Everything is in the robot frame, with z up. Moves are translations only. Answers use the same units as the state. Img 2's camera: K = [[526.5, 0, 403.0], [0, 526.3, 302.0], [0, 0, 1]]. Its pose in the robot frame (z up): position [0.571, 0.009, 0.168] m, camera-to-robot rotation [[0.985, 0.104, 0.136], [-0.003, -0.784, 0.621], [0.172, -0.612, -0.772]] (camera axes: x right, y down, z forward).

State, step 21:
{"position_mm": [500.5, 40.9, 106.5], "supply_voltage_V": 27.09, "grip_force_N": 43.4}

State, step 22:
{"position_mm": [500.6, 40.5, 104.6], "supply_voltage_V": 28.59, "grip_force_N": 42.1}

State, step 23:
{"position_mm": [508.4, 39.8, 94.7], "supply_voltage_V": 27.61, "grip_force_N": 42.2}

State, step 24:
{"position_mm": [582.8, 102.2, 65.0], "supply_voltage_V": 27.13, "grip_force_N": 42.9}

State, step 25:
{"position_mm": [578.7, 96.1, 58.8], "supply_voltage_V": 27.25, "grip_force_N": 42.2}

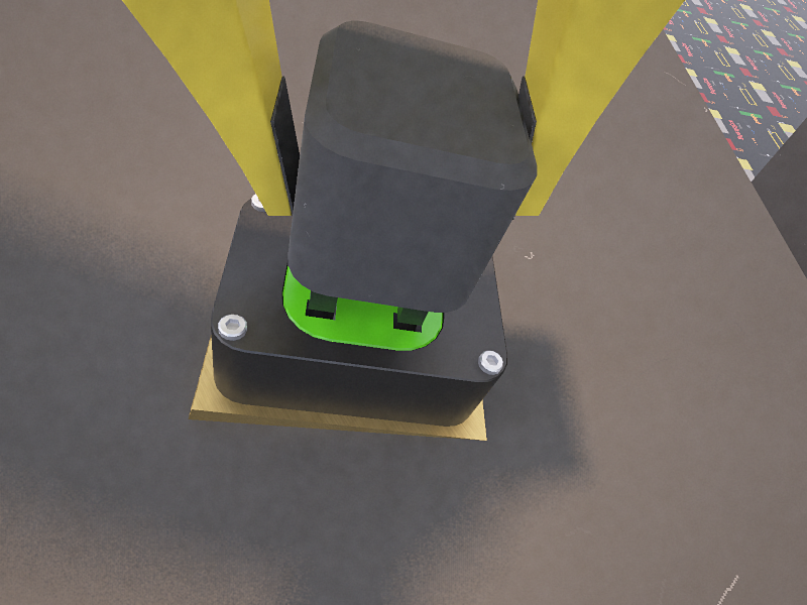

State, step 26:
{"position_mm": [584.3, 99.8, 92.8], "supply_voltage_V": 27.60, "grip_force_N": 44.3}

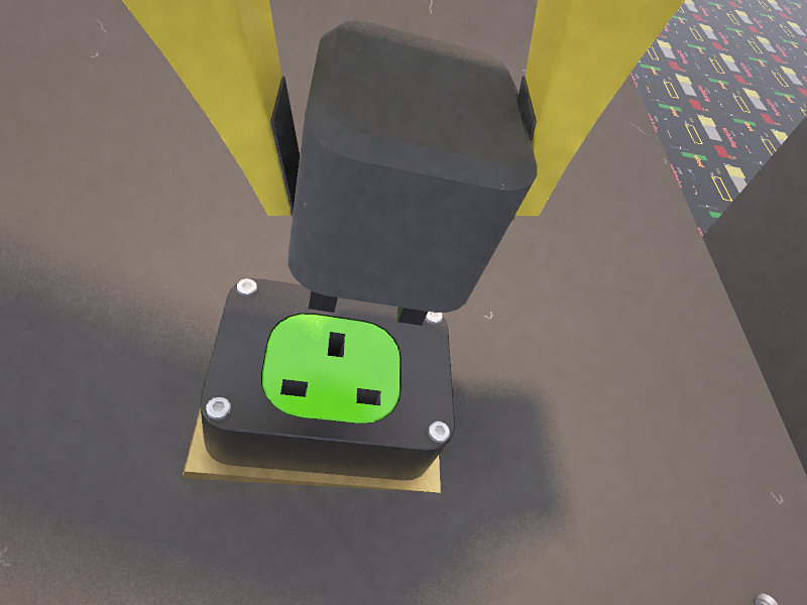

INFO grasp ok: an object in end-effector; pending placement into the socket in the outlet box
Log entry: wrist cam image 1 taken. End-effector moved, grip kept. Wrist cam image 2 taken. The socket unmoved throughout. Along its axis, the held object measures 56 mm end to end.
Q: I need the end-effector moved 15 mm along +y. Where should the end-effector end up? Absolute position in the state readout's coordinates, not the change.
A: [584.3, 114.8, 92.8]

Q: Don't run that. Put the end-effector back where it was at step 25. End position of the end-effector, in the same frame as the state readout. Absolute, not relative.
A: [578.7, 96.1, 58.8]

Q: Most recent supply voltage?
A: 27.60 V
